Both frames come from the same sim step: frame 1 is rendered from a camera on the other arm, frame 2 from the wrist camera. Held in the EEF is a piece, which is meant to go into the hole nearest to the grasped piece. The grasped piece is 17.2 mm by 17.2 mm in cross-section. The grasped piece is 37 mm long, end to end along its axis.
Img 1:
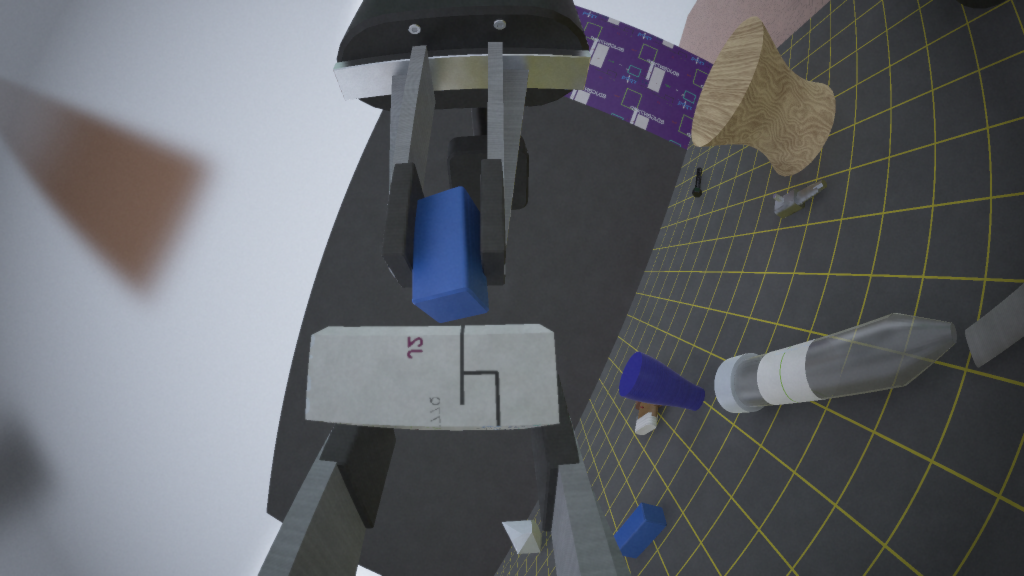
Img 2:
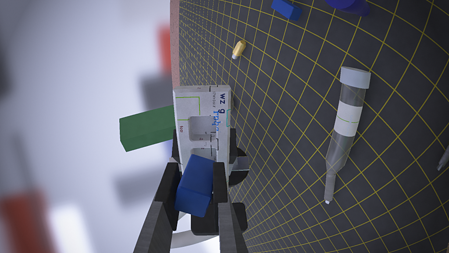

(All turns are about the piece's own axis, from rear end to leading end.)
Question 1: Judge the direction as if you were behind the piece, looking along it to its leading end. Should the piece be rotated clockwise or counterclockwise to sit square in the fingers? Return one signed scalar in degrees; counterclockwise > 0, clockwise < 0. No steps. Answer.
19

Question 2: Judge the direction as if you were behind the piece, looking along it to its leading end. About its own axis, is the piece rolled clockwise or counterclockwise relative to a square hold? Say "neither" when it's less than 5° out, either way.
clockwise
